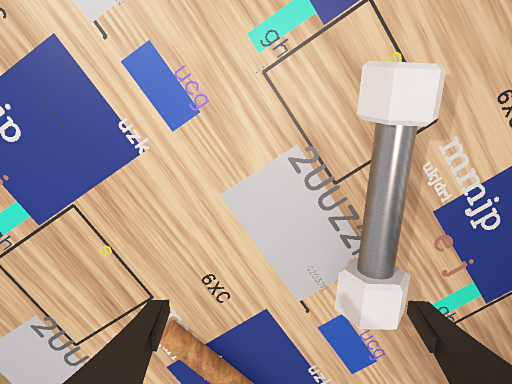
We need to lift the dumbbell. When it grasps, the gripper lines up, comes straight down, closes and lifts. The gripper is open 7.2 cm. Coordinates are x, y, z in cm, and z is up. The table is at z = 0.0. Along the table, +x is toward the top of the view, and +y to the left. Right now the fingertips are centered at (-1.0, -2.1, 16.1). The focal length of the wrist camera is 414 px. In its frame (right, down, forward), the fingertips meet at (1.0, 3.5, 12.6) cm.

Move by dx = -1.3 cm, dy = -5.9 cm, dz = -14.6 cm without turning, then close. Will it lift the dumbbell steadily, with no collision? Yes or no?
Yes

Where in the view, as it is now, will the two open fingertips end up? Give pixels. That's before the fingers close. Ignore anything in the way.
(306, 196) and (418, 196)

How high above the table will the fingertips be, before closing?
1.6 cm
